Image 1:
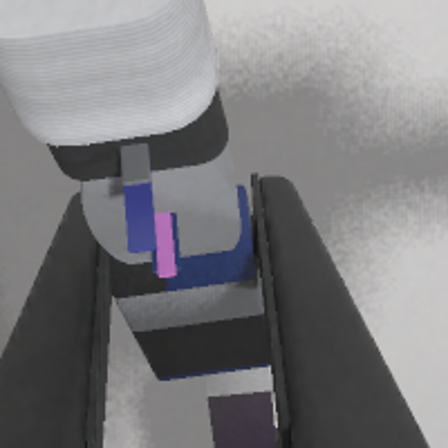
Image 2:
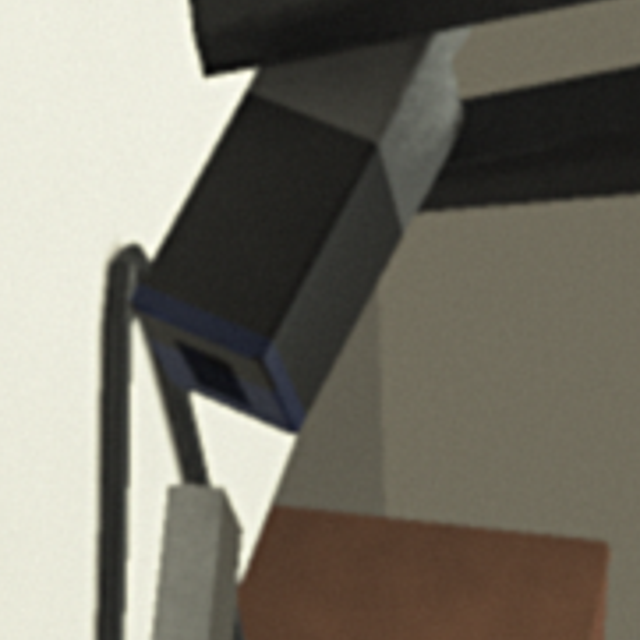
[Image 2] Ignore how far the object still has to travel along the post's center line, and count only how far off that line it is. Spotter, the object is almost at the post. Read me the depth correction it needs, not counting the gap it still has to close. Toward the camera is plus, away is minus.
-1.9 mm
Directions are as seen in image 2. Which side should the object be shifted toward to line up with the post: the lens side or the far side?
the far side
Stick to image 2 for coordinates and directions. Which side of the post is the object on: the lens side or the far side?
the lens side
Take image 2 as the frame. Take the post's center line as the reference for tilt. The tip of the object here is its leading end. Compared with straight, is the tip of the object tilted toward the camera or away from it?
The tip is tilted 9.7° away from the camera.
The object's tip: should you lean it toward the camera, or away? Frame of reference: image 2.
toward
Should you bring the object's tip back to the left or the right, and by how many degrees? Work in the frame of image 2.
The right, 21.8°
